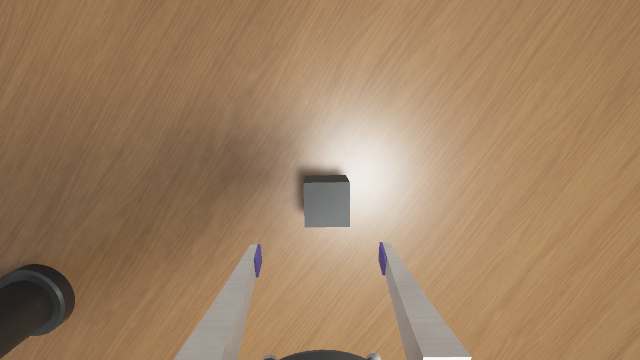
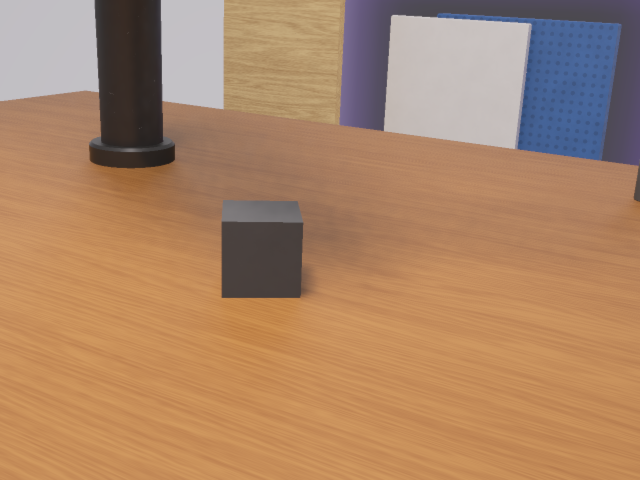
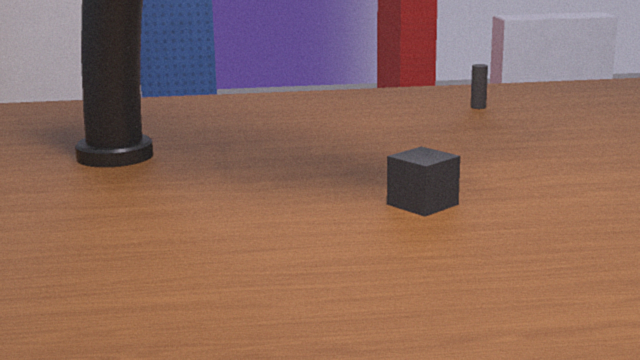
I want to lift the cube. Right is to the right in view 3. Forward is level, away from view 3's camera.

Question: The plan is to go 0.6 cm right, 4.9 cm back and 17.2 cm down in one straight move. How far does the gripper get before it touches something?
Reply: About 16.7 cm
